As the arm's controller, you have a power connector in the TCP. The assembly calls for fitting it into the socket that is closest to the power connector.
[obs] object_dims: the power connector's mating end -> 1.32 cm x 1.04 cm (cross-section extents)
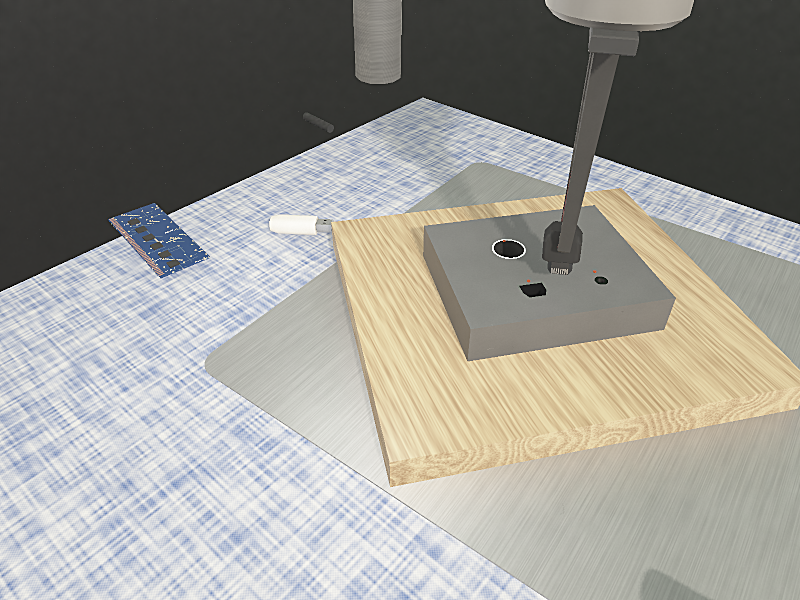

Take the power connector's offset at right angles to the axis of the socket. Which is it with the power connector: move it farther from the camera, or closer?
Move it closer to the camera, 4.9 mm.
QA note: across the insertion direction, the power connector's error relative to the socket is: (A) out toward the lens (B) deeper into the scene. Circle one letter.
B
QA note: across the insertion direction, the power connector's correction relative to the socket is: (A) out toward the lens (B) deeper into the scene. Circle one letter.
A
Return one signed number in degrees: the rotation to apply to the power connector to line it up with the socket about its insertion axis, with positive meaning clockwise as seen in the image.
-27
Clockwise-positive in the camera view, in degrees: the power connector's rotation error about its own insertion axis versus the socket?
27°
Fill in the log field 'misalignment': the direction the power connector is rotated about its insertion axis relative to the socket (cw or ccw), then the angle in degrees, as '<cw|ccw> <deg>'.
cw 27
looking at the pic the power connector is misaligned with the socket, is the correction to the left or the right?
to the left
